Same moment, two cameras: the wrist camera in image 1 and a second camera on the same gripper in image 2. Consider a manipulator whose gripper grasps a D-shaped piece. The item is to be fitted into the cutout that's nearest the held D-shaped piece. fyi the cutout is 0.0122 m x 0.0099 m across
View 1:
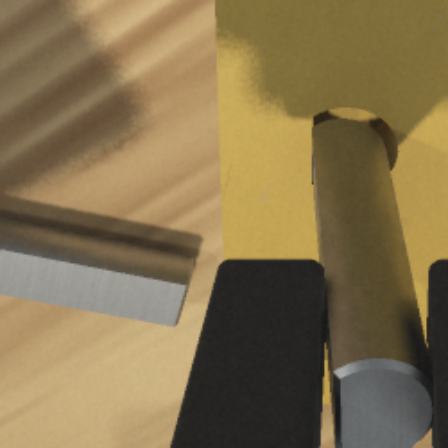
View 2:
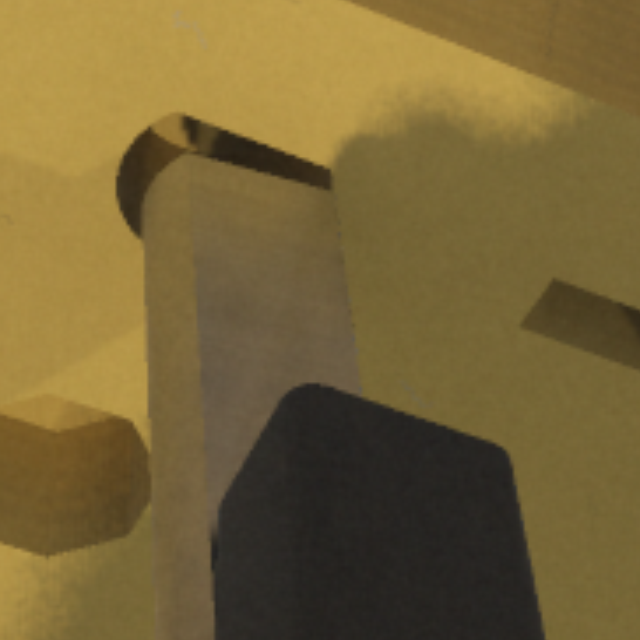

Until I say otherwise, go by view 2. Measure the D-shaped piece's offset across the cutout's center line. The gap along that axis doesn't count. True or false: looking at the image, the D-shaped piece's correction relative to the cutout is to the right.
False
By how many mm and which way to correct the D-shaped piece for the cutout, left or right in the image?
0.8 mm left
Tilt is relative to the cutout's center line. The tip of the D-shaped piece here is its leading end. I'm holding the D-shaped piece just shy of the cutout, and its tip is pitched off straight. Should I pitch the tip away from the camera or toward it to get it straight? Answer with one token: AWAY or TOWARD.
AWAY
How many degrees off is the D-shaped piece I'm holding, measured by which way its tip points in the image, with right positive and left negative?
-3°
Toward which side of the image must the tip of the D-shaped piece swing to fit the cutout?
Right
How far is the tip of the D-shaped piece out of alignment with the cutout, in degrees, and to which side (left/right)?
3 degrees, left
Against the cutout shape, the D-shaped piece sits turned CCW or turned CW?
CCW
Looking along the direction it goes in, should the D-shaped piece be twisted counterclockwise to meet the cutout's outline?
No.
